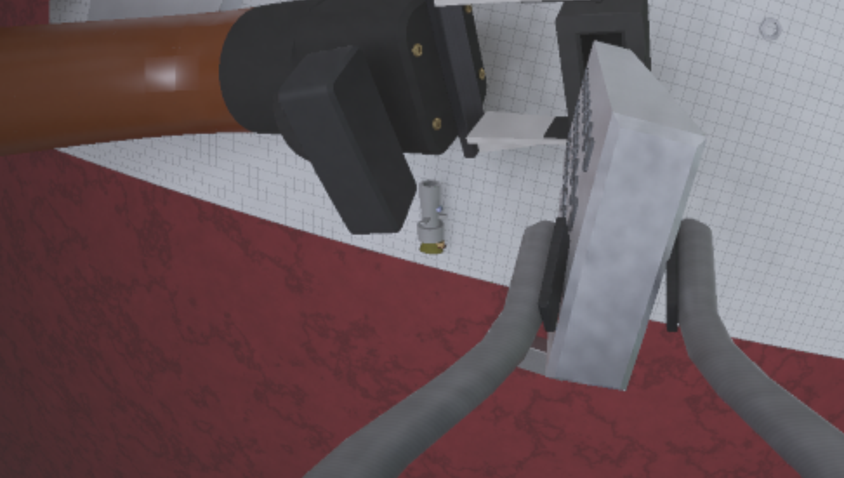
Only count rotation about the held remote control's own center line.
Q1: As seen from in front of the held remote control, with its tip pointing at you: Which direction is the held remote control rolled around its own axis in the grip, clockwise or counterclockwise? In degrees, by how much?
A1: 18° counterclockwise
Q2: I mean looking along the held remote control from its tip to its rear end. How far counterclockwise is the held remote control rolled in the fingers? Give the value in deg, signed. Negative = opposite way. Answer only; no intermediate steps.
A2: 18
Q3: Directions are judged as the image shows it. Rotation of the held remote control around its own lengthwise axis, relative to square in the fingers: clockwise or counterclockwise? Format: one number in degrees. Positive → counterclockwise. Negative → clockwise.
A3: -18
